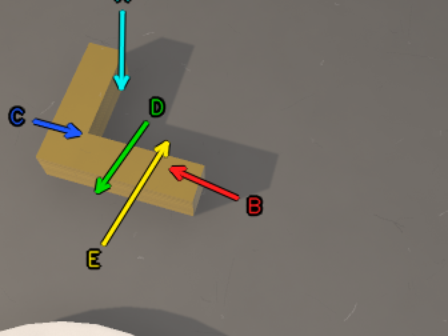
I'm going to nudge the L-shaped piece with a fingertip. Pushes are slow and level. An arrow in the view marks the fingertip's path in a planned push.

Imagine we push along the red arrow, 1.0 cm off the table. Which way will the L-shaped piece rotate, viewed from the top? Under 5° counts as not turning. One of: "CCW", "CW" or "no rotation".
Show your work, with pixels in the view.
The push goes from [236, 197] to [172, 169].
In the view, it goes mostly left.
The center of mass is at [110, 140].
The push's line passes through the center of mass.
Pushing left, through the center of mass, slides it with almost no turn.
Answer: no rotation
